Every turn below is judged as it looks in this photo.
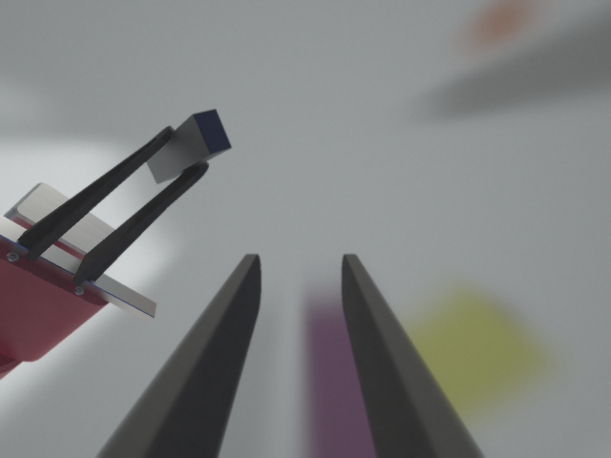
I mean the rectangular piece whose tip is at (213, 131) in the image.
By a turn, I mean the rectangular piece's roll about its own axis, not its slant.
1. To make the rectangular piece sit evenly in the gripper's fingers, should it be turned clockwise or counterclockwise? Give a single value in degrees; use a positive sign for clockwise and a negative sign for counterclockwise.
-28
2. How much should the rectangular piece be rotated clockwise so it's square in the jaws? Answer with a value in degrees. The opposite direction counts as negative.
-28
